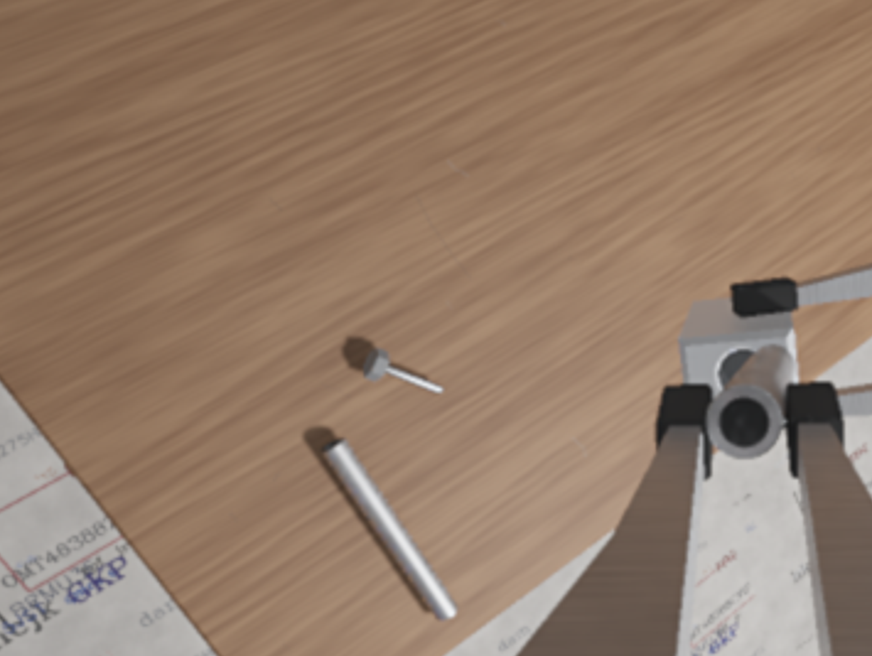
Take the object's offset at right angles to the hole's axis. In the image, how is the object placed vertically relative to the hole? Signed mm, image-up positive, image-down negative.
+4.2 mm

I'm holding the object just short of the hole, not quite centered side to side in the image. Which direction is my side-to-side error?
Rightward.

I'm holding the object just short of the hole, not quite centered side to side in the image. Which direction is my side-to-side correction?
Leftward.

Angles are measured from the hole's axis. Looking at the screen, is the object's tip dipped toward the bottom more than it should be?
Yes

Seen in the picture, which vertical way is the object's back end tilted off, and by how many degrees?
Up, 9°

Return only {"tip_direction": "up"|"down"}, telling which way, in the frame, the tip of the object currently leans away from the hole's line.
{"tip_direction": "down"}

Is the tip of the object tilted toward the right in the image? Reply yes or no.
yes
